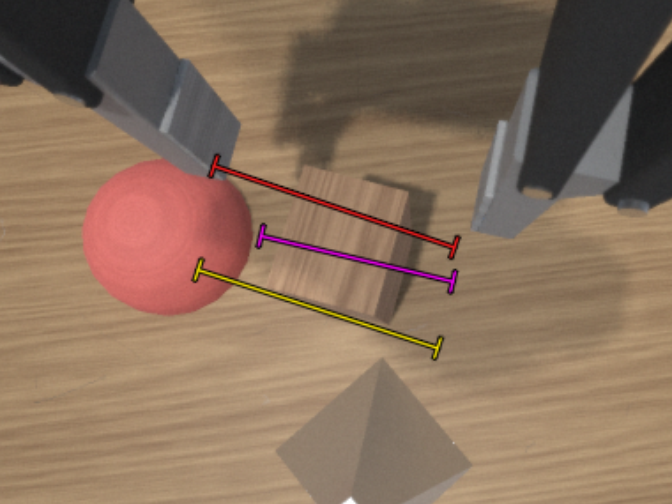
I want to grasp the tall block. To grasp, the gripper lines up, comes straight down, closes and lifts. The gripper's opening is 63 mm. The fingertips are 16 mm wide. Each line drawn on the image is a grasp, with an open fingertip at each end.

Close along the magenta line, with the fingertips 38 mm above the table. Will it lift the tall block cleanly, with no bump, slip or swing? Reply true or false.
true
